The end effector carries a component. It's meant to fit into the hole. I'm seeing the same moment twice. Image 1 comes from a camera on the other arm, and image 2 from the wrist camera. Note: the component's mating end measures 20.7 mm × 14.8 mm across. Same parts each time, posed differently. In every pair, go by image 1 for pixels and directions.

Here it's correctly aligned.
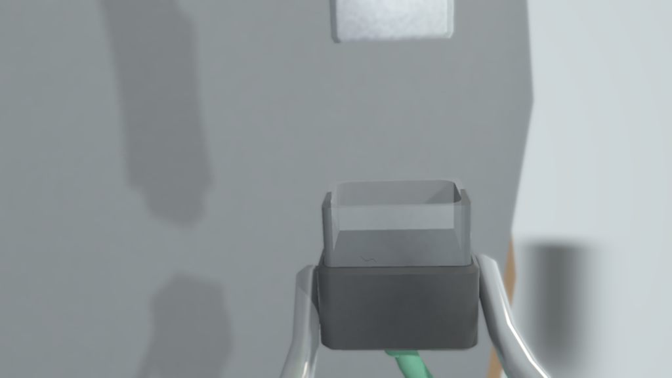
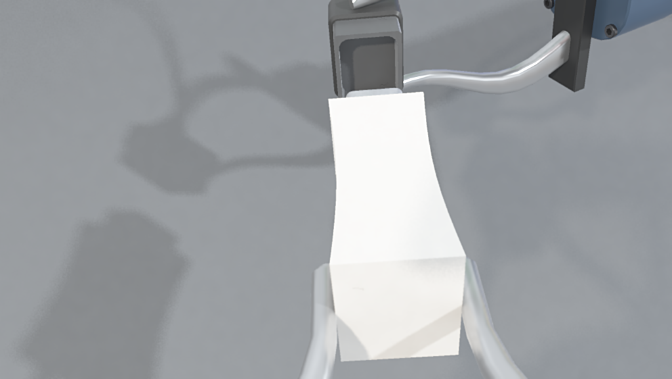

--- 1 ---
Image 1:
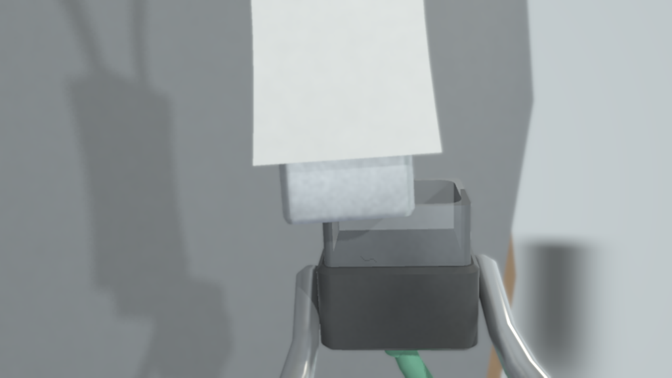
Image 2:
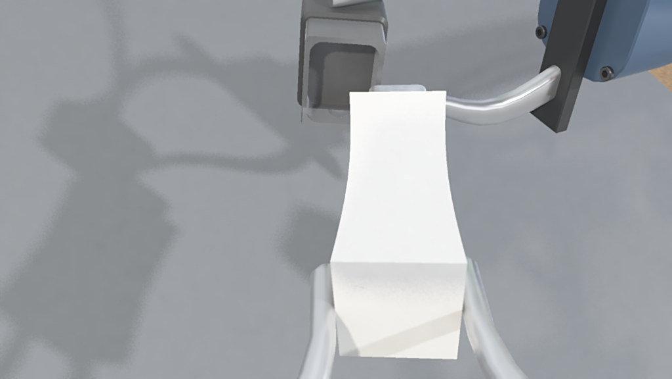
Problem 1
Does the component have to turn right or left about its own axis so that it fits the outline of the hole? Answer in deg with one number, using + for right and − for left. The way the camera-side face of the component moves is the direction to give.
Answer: -8

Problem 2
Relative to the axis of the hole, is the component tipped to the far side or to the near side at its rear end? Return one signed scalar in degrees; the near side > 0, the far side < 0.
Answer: -5

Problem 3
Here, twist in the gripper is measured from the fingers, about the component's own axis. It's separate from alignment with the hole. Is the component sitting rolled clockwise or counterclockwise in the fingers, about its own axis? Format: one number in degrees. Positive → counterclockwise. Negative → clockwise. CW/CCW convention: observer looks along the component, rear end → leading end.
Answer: -1
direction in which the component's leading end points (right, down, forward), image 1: [0.06, 0.99, 0.16]
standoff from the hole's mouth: 0.9 mm
